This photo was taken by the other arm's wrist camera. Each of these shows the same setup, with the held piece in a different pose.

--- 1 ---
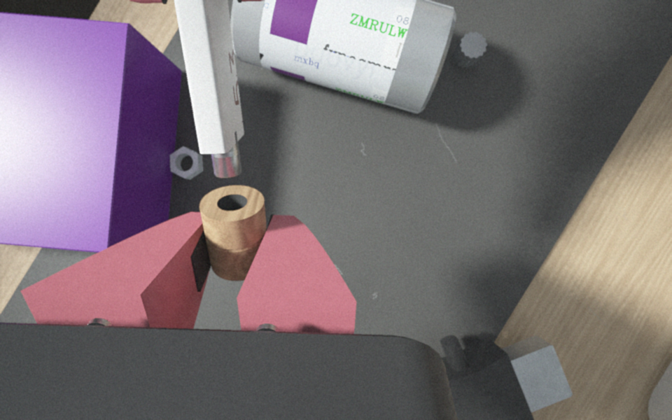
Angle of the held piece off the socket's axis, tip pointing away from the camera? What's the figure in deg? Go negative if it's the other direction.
-12.2
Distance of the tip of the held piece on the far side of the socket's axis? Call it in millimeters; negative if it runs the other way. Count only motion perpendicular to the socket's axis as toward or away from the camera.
3.5
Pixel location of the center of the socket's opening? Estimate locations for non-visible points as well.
(232, 202)
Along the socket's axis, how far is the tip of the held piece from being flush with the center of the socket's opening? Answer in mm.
7.7 mm

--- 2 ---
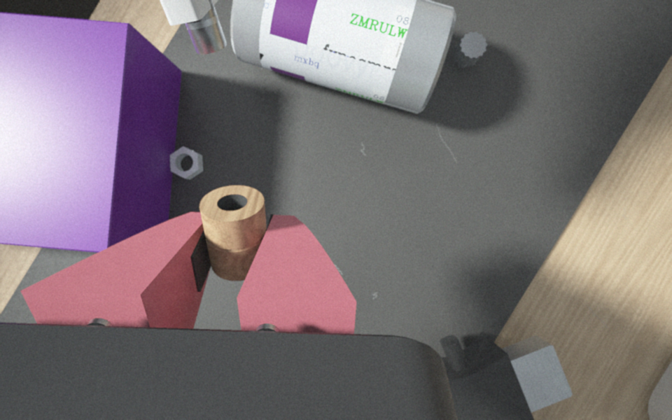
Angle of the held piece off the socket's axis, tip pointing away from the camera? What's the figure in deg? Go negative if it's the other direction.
0.3
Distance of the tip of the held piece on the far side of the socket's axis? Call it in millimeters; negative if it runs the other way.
6.2
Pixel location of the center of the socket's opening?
(232, 202)
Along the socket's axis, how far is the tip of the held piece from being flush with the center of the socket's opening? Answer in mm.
41.4 mm

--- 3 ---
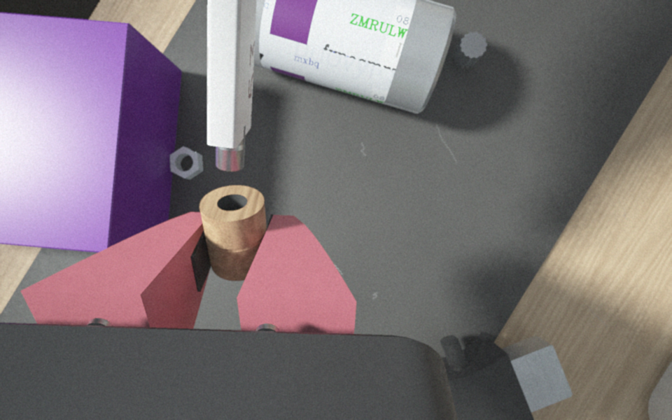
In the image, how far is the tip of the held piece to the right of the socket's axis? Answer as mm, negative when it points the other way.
0.7
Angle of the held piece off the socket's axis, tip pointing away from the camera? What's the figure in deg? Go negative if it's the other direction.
-7.8
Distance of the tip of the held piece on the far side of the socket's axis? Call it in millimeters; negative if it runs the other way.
1.5
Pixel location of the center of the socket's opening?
(232, 202)
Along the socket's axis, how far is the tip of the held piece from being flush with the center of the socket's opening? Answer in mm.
11.0 mm

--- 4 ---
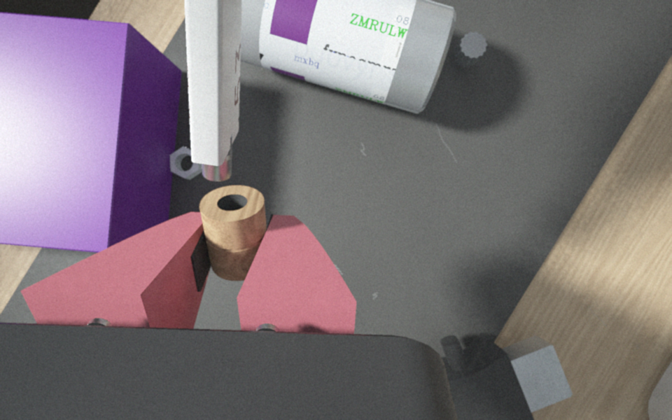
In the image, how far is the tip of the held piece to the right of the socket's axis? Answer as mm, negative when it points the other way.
-2.9
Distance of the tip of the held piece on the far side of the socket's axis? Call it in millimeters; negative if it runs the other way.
-2.0
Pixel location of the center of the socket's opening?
(232, 202)
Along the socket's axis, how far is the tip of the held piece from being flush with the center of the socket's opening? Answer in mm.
11.1 mm

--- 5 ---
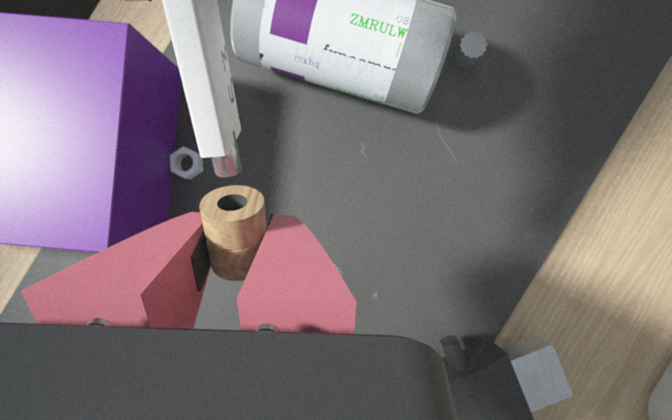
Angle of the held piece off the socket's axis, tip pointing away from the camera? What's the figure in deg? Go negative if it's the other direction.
-7.0
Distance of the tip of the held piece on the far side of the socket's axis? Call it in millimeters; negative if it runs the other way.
4.3
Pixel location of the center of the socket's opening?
(232, 202)
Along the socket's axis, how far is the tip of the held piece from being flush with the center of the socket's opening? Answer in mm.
7.8 mm

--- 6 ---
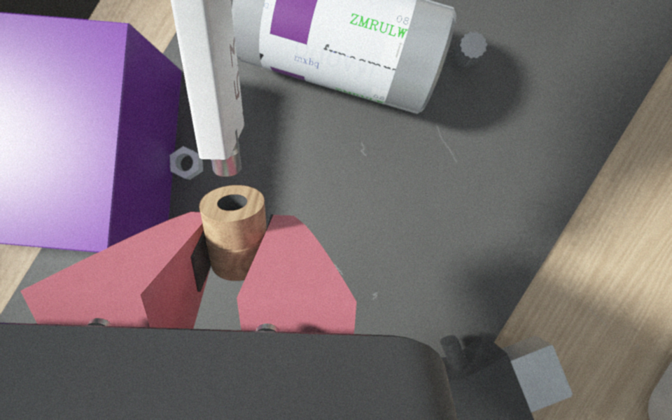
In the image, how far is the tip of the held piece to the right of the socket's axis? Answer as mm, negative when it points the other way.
0.0
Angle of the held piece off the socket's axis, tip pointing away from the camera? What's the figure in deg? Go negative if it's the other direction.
0.0
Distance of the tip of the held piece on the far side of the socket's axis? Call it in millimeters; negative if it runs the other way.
0.0
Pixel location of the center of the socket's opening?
(232, 202)
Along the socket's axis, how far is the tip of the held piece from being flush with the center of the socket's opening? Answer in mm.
11.0 mm

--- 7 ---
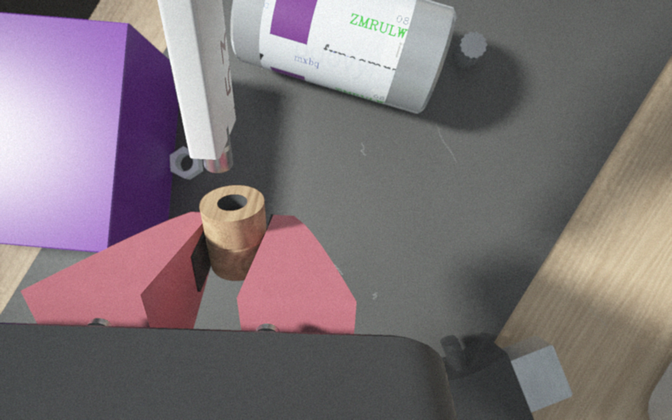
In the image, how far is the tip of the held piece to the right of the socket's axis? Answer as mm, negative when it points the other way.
-2.1
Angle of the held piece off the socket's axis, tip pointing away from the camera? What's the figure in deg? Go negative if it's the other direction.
5.1
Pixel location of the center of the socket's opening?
(232, 202)
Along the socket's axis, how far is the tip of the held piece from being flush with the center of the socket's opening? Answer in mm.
12.3 mm

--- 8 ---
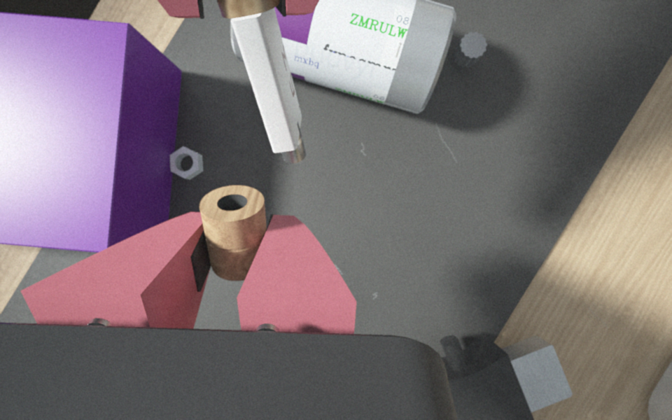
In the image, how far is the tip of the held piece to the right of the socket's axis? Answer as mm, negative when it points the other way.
20.0
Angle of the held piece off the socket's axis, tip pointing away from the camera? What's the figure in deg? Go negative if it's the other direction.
3.3
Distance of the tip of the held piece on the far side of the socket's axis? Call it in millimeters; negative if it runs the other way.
16.9
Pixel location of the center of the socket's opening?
(232, 202)
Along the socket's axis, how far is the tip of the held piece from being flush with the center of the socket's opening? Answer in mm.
4.4 mm
